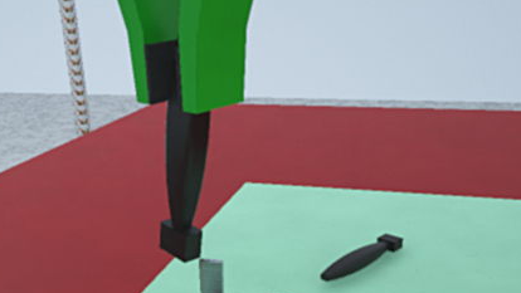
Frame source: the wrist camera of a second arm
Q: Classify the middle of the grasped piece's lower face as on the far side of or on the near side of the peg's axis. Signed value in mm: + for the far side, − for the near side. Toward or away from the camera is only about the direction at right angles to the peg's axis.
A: +3.7

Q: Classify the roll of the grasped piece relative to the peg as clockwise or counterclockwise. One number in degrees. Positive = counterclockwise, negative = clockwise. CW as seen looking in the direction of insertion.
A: -29

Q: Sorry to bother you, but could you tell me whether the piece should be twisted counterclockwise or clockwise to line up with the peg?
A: Counterclockwise

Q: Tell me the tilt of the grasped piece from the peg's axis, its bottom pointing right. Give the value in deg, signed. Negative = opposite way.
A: -7

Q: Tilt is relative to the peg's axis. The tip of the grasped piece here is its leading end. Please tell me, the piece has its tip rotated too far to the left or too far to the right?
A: Too far to the left.

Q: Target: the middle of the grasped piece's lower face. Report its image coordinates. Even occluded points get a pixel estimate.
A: (179, 252)

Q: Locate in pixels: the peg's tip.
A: (210, 259)

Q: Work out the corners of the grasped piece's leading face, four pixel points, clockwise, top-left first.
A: (158, 247), (175, 242), (201, 257), (184, 264)

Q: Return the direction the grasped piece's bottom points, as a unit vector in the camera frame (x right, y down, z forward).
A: [-0.04, 0.86, 0.50]

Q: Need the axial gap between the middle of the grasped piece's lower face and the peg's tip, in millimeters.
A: 1.7

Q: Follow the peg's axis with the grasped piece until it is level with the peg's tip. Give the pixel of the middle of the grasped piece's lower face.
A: (180, 257)
